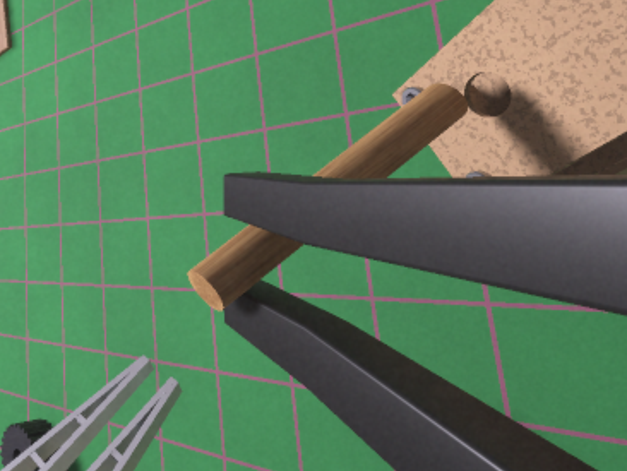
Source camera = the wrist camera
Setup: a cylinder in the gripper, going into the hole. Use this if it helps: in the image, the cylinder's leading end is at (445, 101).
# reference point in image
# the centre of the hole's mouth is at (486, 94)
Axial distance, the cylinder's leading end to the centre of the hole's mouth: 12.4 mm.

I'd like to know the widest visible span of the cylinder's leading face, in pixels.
47 px
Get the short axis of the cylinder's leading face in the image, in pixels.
31 px
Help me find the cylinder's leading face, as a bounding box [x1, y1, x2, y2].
[424, 83, 468, 118]
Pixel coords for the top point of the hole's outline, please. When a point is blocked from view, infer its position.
(481, 72)
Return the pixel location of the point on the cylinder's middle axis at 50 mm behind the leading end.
(292, 221)
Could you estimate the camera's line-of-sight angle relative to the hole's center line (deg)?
38°
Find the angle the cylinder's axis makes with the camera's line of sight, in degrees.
47°
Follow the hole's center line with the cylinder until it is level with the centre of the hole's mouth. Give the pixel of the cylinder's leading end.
(487, 94)
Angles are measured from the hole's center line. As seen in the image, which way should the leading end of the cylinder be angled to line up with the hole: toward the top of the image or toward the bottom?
bottom
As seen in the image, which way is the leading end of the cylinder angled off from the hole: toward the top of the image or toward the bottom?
top
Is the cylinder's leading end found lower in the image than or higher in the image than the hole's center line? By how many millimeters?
0.0 mm
